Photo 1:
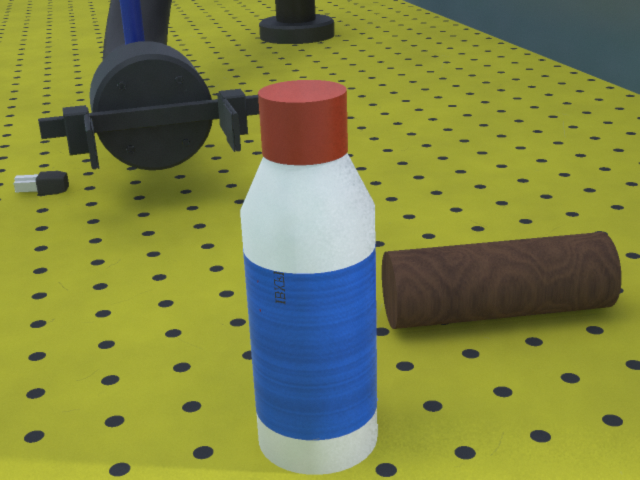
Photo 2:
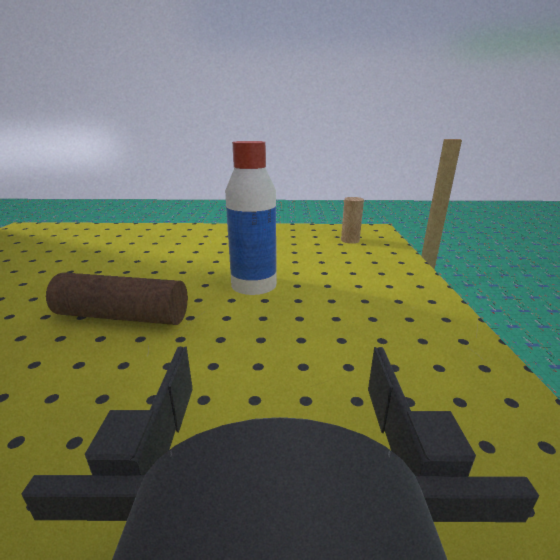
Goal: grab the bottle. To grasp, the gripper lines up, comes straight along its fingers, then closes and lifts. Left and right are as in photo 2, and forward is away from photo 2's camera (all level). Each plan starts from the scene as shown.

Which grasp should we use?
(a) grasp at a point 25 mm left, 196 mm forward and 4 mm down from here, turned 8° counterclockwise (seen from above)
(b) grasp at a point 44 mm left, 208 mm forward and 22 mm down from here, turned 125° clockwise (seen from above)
(a)

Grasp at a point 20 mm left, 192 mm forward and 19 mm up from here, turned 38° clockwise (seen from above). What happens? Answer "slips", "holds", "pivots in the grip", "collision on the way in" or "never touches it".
holds

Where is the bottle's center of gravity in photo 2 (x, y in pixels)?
(252, 228)

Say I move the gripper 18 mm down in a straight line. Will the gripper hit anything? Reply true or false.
false

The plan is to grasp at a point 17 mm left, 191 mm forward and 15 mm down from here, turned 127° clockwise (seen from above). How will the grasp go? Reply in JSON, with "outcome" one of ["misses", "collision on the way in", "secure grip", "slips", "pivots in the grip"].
{"outcome": "secure grip"}

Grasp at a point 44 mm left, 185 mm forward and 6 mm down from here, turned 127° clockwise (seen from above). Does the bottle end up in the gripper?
No

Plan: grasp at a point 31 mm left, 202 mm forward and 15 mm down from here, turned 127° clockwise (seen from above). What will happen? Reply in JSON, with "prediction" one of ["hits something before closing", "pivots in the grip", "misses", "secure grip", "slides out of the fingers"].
{"prediction": "secure grip"}

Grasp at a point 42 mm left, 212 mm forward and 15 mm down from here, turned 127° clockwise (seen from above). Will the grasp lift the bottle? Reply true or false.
false

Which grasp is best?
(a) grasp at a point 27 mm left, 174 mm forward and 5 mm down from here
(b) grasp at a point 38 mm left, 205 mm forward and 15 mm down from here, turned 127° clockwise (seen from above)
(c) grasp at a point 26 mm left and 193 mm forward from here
(c)
